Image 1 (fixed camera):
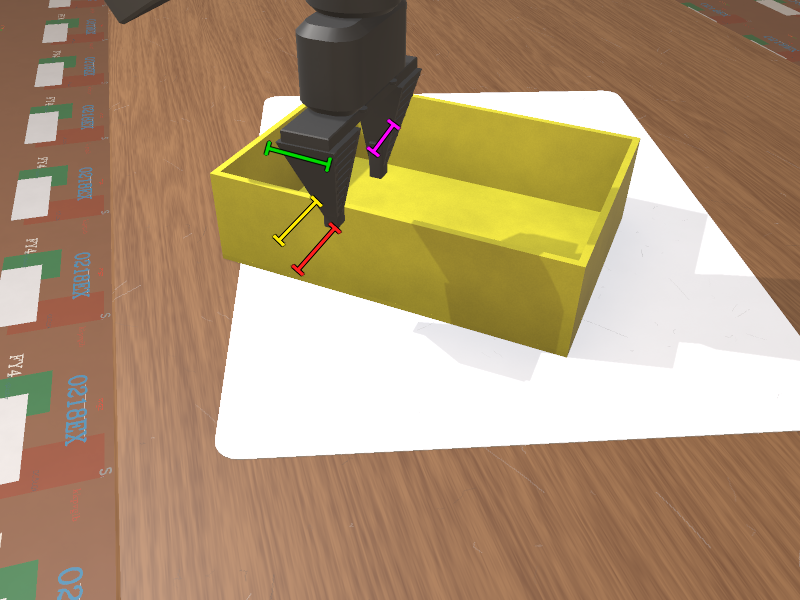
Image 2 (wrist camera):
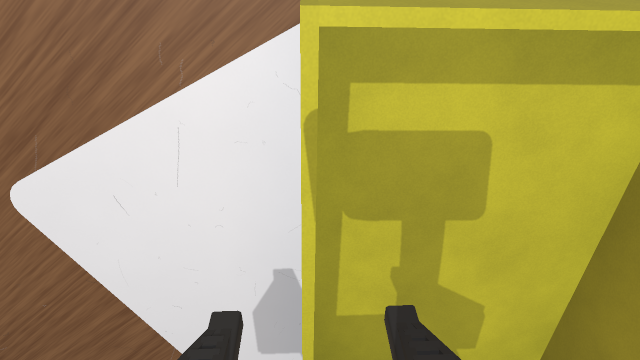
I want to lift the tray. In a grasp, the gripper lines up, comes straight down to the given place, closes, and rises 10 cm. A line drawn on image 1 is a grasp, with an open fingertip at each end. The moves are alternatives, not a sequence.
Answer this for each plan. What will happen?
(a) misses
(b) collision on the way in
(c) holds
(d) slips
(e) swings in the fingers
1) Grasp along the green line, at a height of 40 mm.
c
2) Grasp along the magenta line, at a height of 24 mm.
c
